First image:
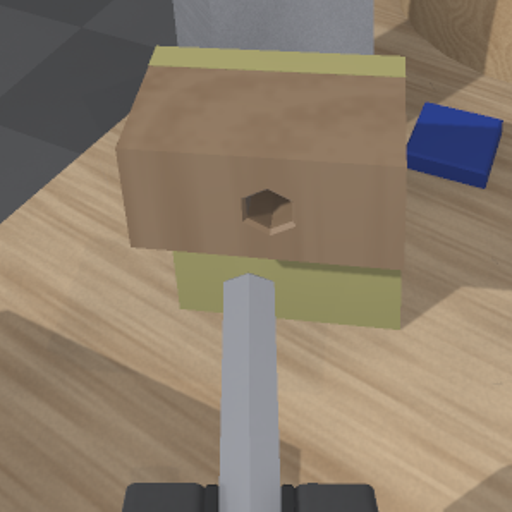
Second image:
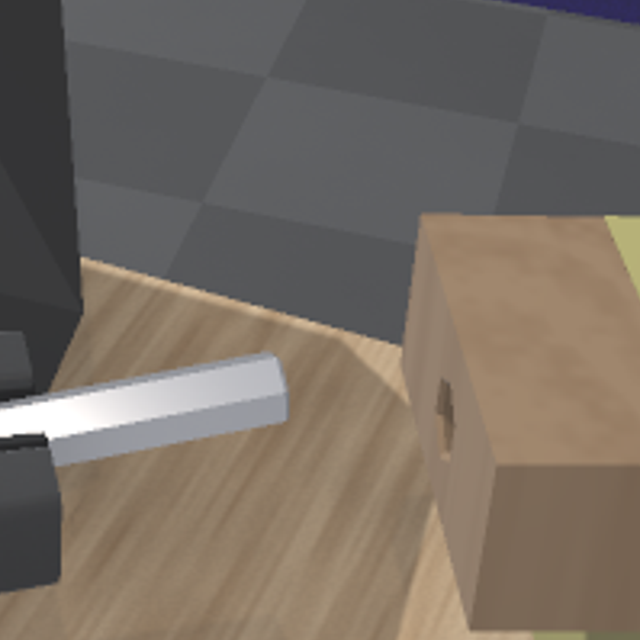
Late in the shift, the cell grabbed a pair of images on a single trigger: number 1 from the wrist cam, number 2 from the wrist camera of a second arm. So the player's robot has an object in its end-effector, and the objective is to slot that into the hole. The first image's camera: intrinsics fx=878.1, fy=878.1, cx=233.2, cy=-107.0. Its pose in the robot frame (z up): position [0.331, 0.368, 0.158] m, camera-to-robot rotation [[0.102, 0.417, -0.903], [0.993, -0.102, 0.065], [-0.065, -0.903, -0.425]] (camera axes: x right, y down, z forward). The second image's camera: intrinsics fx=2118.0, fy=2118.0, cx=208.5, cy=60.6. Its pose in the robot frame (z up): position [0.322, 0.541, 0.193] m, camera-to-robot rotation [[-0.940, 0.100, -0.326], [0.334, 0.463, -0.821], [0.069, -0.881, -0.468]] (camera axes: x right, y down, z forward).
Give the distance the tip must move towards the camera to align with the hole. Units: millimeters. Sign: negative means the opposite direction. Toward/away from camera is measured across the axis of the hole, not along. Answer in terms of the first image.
-4
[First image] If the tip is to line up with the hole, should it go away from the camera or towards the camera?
away
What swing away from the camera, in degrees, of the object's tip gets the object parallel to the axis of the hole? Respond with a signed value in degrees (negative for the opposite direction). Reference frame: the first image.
7
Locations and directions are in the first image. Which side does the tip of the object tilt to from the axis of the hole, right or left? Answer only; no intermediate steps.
left
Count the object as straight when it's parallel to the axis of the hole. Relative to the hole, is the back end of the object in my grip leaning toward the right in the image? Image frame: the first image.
Yes
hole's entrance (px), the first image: (268, 212)
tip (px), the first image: (249, 287)
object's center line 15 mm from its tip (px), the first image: (249, 397)
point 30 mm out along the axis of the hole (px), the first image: (239, 386)
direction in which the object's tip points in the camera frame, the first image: [0.01, -0.55, 0.84]
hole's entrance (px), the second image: (444, 420)
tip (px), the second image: (282, 385)
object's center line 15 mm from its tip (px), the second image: (145, 411)
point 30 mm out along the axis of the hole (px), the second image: (171, 417)
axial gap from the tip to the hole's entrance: 18 mm
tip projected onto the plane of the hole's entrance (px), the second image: (449, 386)
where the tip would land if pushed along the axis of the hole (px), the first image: (266, 191)
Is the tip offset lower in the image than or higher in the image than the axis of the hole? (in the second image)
higher
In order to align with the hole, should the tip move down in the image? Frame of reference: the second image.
yes
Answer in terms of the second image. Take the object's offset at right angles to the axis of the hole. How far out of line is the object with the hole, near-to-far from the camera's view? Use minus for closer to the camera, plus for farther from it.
-2 mm
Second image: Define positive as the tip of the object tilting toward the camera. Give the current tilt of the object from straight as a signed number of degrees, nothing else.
-2
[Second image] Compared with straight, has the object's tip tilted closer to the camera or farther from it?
Farther from the camera.
